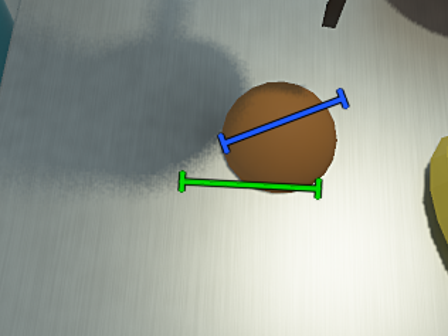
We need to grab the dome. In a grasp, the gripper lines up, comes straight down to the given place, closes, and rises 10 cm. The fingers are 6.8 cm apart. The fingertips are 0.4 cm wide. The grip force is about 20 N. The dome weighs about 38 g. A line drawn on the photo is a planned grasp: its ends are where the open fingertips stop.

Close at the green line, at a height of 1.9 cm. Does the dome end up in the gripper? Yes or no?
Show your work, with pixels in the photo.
Open fingertips: [182, 181] and [318, 188]
Way in: clear.
Between the pads: nothing. They close 0.8 cm to the side of it.
Answer: No
